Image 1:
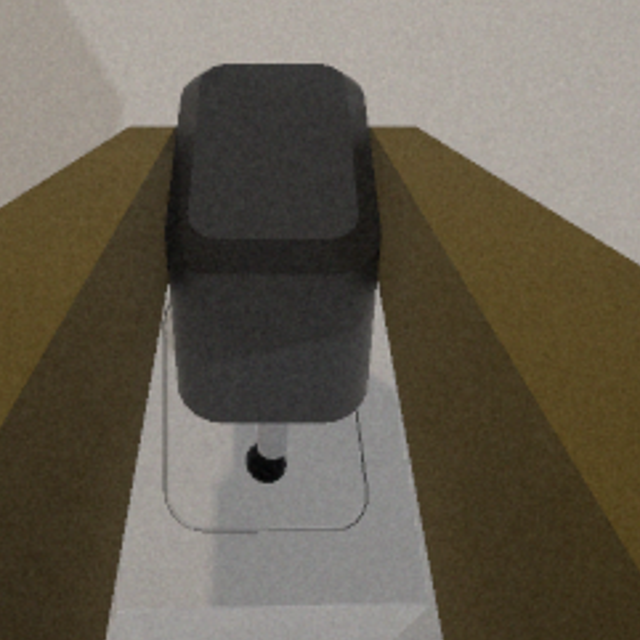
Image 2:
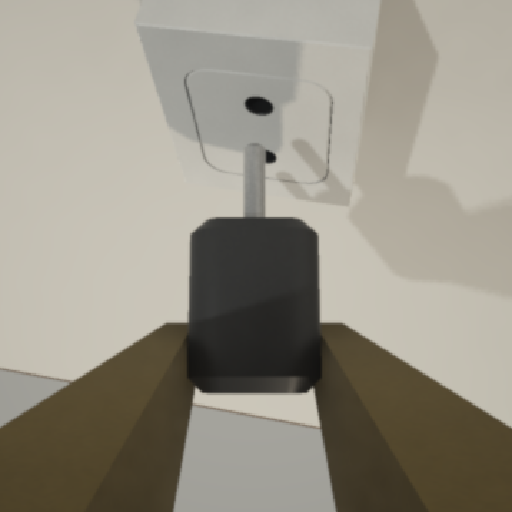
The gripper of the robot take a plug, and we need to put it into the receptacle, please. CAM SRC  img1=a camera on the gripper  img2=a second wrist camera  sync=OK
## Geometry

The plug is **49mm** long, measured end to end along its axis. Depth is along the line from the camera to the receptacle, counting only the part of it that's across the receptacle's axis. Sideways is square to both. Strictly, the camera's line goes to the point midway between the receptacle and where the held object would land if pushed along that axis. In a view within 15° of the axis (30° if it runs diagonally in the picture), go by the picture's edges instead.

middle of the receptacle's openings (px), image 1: x=262, y=402
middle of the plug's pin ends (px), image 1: x=272, y=390
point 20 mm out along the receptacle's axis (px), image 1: x=288, y=342
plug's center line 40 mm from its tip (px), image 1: x=272, y=195
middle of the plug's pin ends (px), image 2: x=254, y=164
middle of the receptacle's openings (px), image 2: x=261, y=132
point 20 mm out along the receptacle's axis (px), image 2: x=243, y=209
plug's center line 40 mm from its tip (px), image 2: x=254, y=349
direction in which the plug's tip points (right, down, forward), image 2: [0.00, -0.98, 0.19]
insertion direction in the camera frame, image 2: [0.20, -0.91, 0.37]
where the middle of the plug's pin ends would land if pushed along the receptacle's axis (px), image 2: x=263, y=126
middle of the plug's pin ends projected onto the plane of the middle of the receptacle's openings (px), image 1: x=259, y=418
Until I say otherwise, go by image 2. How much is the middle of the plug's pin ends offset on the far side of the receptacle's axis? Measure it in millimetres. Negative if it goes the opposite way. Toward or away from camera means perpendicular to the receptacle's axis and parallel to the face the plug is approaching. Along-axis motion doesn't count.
-2.8
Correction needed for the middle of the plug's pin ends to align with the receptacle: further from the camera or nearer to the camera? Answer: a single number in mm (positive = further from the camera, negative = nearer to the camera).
2.8
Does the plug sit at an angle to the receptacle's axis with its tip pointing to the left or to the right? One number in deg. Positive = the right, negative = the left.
-13
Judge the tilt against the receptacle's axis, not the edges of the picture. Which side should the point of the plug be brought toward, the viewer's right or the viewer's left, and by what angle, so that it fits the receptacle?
The viewer's right, 13°
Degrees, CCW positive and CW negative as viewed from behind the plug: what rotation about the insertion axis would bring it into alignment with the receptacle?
5°
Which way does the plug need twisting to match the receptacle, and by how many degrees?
Counterclockwise, 5°
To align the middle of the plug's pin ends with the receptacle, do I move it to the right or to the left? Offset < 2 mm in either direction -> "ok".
ok
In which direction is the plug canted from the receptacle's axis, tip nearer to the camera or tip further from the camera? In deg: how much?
nearer, 10°
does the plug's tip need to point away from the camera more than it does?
yes
